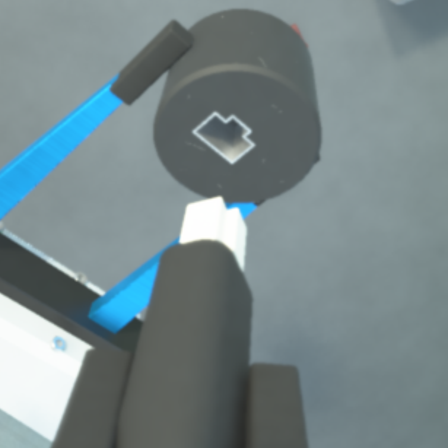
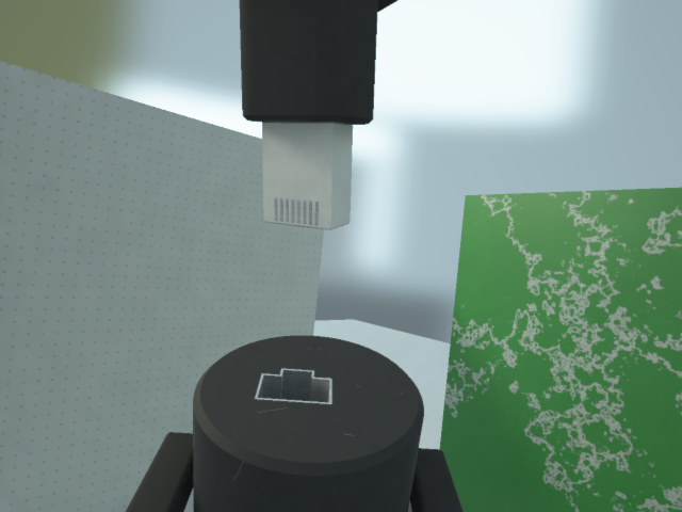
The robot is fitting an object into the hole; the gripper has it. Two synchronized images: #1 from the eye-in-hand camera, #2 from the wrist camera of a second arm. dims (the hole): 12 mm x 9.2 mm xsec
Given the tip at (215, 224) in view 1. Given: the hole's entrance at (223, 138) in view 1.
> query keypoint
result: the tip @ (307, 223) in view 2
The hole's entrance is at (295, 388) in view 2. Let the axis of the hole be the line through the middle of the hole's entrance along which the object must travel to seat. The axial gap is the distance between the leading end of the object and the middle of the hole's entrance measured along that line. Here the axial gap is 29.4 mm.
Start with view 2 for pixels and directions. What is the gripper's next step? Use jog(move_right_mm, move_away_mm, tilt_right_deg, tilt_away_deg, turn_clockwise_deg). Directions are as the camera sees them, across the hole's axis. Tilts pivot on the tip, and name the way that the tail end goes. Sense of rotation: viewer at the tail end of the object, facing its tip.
jog(0.0, -0.1, 4, -3, -27)

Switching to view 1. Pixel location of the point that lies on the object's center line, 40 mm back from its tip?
(187, 410)

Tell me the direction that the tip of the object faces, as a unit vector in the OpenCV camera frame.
[0.04, -0.47, 0.88]

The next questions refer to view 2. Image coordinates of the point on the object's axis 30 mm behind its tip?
(308, 9)

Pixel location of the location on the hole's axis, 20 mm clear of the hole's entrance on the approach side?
(302, 280)

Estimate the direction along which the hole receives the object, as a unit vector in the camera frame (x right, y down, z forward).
[-0.09, 0.95, 0.28]

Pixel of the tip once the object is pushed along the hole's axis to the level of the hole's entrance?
(295, 388)

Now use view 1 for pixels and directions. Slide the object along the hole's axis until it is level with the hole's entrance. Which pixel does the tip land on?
(224, 138)
